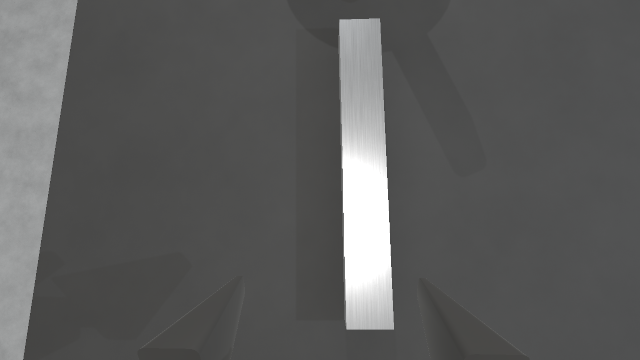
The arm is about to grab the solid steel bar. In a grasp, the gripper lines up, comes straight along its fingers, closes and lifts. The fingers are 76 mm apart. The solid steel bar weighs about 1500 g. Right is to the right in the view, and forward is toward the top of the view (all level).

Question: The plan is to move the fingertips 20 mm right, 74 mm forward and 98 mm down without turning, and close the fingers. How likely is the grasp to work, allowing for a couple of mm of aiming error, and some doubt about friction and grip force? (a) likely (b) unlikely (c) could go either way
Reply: a

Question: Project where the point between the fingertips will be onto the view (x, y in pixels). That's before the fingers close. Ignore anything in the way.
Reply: (356, 165)

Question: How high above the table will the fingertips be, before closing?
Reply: 10 mm

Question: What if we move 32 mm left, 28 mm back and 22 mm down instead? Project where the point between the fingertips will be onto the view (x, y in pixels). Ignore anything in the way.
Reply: (265, 337)

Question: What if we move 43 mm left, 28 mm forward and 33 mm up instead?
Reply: (211, 216)
